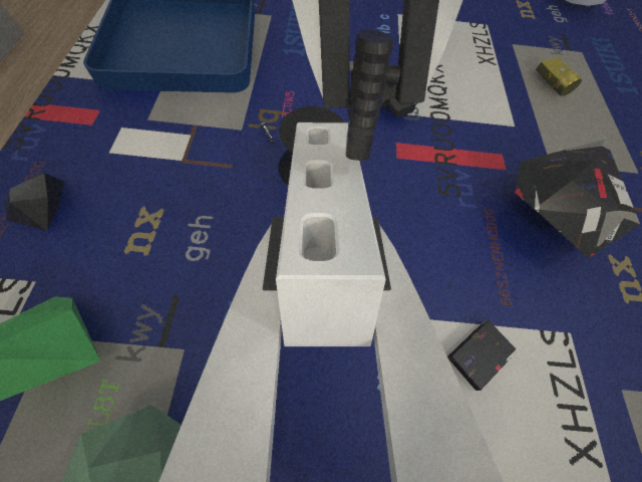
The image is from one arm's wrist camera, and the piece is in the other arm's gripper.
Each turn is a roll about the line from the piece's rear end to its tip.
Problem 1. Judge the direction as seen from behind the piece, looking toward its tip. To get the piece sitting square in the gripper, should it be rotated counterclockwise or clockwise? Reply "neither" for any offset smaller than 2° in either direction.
counterclockwise
